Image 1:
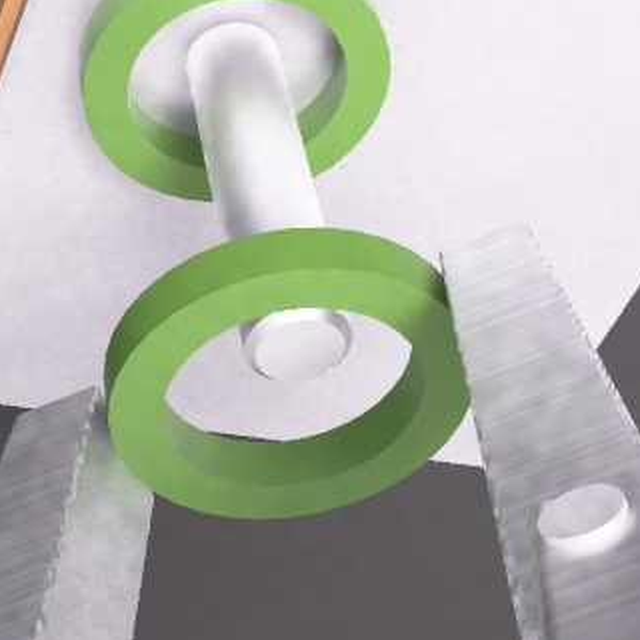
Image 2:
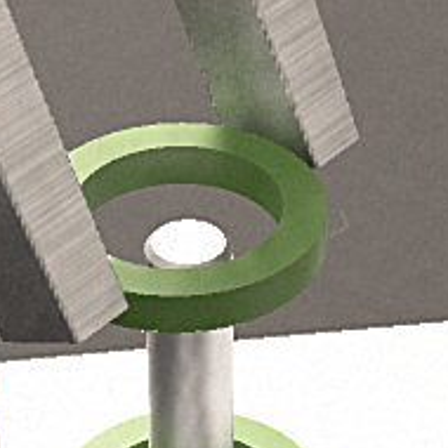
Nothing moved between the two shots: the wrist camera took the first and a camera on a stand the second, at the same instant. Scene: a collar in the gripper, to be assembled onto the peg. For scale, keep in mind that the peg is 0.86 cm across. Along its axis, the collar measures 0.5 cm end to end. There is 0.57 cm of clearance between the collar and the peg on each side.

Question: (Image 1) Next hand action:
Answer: It's lined up and straight, so guide it straight on.
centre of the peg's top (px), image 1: [300, 351]
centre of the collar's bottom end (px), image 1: [285, 357]
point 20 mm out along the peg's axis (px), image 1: [349, 560]
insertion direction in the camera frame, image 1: [-0.17, -0.66, 0.73]
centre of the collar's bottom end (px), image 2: [178, 243]
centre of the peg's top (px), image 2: [188, 241]
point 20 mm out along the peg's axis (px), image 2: [187, 66]
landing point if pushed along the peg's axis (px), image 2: [178, 246]
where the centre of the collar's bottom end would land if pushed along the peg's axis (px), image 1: [284, 354]
